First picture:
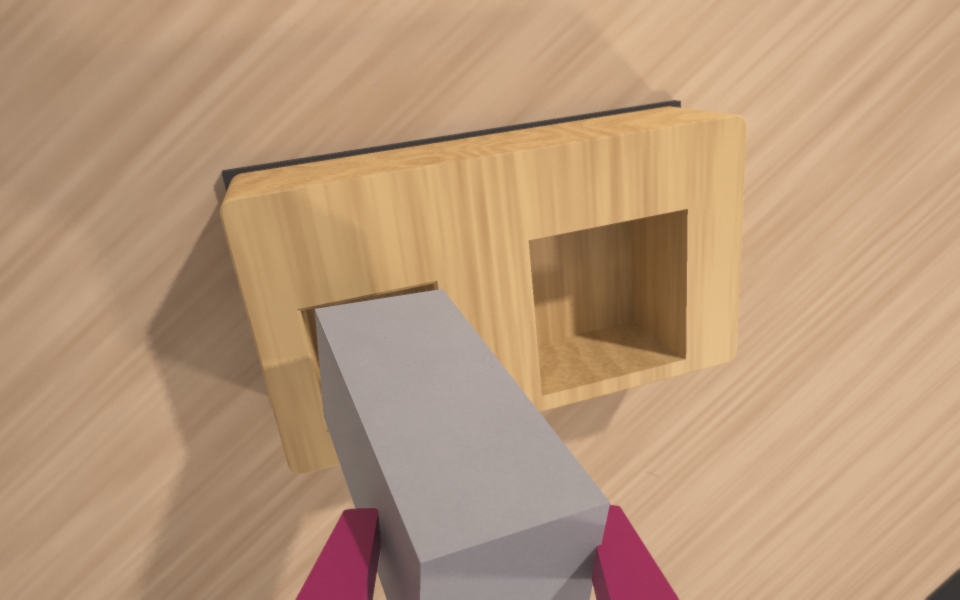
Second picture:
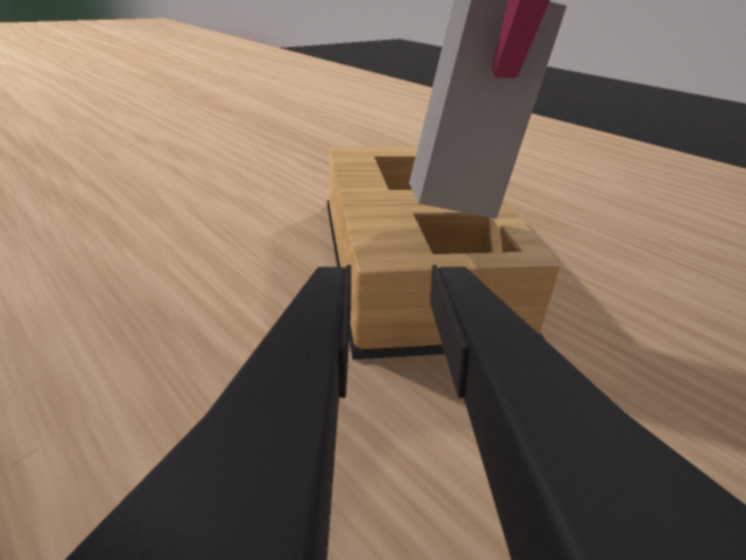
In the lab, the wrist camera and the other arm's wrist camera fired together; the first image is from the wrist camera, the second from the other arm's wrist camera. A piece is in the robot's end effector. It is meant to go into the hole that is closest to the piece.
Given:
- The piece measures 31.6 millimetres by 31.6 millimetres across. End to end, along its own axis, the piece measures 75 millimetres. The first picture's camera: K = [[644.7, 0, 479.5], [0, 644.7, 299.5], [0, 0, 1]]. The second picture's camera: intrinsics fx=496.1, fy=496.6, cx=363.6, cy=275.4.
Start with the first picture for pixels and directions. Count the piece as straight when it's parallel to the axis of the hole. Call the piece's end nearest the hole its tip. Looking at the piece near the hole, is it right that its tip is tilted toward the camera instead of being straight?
Yes
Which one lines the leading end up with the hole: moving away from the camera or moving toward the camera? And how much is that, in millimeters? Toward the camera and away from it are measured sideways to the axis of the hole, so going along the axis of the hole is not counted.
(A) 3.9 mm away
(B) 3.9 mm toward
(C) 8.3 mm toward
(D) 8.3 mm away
D
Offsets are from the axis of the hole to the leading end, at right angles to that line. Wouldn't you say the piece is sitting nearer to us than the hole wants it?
Yes
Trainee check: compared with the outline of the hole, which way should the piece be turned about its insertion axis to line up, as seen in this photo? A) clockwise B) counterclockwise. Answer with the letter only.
B
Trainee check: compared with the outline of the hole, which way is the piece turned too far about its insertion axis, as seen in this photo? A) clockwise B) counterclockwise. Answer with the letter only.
A
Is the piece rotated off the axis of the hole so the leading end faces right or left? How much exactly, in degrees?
Left, 5.1°
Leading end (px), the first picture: (382, 353)
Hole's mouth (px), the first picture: (380, 357)
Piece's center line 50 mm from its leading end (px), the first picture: (456, 492)
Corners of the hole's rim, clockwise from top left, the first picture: (300, 312), (434, 284), (451, 397), (328, 428)
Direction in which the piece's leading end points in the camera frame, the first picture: [-0.40, -0.47, 0.79]
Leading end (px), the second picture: (450, 199)
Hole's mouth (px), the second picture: (464, 231)
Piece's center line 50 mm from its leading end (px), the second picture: (486, 72)
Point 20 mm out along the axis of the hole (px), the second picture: (471, 188)
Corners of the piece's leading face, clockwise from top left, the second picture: (409, 183), (477, 196), (496, 218), (418, 203)
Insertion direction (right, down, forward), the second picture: [-0.04, 0.84, 0.54]
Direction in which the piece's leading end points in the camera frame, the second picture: [-0.20, 0.89, 0.41]
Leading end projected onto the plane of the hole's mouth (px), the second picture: (445, 232)
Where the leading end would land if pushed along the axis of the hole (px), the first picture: (374, 330)
